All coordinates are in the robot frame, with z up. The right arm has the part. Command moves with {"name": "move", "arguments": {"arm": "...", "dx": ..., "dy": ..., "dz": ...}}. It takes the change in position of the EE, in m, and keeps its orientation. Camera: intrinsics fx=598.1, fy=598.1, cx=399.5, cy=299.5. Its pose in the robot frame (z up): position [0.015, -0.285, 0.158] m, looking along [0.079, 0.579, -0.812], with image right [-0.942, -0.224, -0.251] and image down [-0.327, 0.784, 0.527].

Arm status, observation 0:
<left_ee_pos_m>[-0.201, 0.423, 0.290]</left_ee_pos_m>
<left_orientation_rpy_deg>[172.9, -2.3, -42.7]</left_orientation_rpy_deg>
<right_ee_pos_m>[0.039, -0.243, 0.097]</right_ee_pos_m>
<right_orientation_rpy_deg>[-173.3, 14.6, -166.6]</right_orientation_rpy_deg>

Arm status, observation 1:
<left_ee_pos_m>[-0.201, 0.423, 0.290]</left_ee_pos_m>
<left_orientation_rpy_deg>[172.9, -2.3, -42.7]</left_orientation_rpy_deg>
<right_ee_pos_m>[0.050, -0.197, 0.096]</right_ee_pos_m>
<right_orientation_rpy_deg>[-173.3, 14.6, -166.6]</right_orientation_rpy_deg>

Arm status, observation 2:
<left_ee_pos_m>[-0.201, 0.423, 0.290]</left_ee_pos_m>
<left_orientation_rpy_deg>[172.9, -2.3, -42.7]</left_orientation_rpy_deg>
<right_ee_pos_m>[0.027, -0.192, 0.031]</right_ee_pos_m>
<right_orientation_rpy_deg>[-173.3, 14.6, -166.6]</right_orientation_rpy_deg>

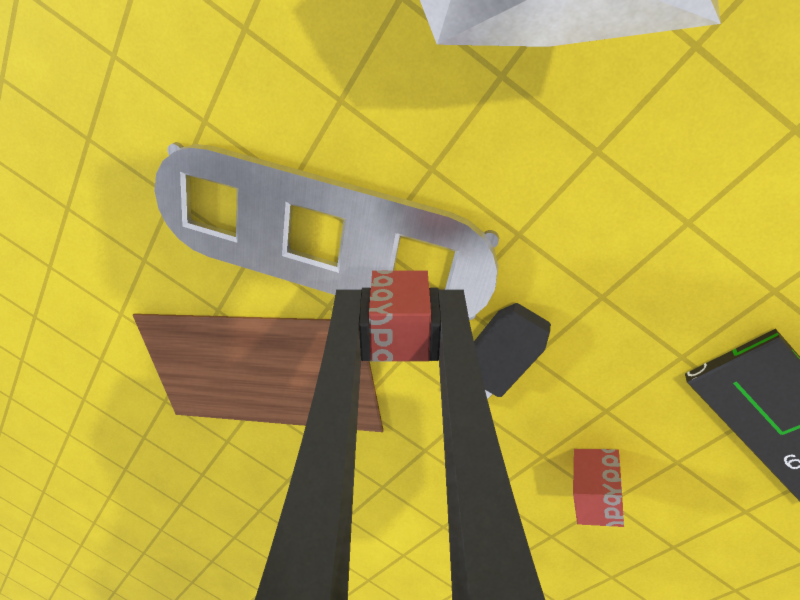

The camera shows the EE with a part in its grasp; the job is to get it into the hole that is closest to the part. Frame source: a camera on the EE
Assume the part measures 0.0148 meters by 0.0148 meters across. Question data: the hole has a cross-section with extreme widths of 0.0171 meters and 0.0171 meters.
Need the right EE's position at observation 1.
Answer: [0.050, -0.197, 0.096]
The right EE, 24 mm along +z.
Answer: {"name": "move", "arguments": {"arm": "right", "dx": 0.000, "dy": 0.000, "dz": 0.024}}
